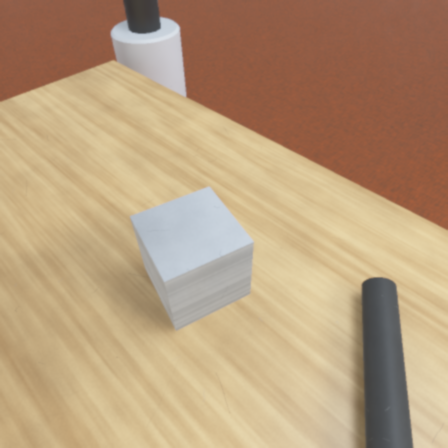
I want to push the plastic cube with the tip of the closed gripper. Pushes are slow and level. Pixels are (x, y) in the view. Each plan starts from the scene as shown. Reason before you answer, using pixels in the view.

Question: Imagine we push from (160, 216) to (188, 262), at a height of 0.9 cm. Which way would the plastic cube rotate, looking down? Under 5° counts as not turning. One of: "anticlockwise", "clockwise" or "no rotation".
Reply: Center of mass: (193, 257)
The line of the push goes through the center of mass.
That leaves almost no lever to turn it.
Answer: no rotation

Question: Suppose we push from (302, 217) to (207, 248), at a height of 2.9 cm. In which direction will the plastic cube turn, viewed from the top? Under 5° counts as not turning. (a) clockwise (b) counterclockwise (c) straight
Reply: Center of mass: (193, 257)
The line of the push goes through the center of mass.
That leaves almost no lever to turn it.
Answer: c

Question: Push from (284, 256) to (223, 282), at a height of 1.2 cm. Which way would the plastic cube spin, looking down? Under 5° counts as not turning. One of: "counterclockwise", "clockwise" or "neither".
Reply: Center of mass: (193, 257)
Looking along the push, its line passes 1.6 cm left of the center of mass.
Pushing on the left turns it clockwise.
Answer: clockwise

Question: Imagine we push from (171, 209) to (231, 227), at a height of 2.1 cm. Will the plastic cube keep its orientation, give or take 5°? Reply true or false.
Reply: Center of mass: (193, 257)
Looking along the push, its line passes 3.3 cm left of the center of mass.
Pushing on the left turns it clockwise.
Answer: false

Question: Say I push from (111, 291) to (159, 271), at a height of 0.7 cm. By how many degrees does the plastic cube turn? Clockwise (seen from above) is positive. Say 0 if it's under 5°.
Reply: Center of mass: (193, 257)
Looking along the push, its line passes 1.4 cm left of the center of mass.
Pushing on the left turns it clockwise.
Answer: 17

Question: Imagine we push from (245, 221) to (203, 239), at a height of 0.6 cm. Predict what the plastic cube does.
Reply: Center of mass: (193, 257)
Looking along the push, its line passes 2.4 cm right of the center of mass.
Pushing on the right turns it counterclockwise.
Answer: It slides, and turns counterclockwise by about 30° (seen from above).

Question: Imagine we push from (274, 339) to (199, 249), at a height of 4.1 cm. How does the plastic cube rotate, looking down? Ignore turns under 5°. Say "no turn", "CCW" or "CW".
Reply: Center of mass: (193, 257)
The line of the push goes through the center of mass.
That leaves almost no lever to turn it.
Answer: no turn

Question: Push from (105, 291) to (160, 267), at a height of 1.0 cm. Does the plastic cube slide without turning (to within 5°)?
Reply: Center of mass: (193, 257)
Looking along the push, its line passes 1.4 cm left of the center of mass.
Pushing on the left turns it clockwise.
Answer: No.
